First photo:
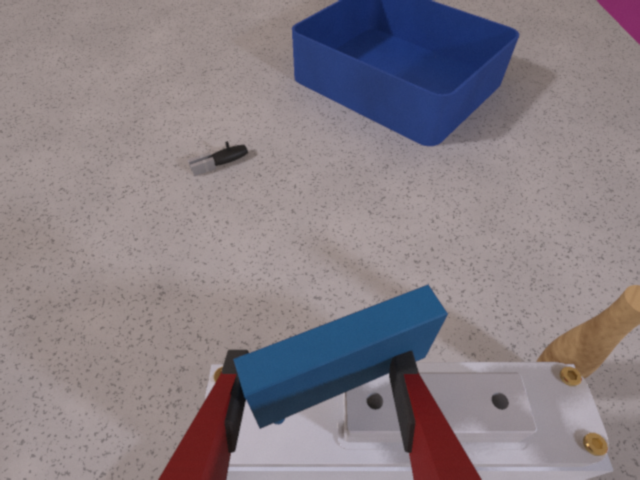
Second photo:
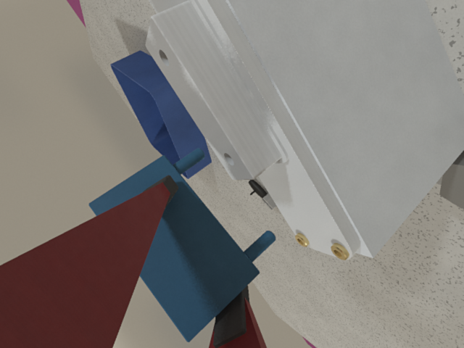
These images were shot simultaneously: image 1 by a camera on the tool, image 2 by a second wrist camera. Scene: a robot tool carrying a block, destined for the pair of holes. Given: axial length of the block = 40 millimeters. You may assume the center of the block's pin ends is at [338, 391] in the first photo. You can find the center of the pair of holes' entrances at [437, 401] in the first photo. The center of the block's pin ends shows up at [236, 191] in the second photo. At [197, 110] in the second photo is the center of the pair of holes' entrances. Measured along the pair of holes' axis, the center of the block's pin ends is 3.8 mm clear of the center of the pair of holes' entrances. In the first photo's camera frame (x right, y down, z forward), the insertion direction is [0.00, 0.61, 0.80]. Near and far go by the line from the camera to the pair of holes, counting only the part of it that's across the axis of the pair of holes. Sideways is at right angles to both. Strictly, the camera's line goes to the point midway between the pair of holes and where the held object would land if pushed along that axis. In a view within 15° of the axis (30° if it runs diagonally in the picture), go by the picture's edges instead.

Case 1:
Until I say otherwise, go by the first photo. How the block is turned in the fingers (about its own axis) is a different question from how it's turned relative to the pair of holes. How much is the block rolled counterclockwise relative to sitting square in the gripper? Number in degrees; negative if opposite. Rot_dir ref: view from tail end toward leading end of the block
23
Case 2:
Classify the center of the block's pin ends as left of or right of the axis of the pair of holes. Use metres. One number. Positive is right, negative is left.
-0.028
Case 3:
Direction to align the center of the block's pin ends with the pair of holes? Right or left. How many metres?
0.028 m right
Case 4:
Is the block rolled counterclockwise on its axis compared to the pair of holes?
Yes
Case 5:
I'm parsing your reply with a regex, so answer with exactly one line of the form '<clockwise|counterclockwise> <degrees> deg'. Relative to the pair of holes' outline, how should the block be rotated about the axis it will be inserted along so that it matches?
clockwise 23 deg
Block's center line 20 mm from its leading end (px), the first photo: [341, 367]
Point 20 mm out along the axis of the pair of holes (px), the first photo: [453, 378]
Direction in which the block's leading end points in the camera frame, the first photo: [0.00, 0.61, 0.80]
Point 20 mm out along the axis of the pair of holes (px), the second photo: [146, 142]
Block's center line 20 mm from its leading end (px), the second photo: [191, 227]
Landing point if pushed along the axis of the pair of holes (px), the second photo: [243, 185]
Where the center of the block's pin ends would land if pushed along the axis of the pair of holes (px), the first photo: [338, 395]
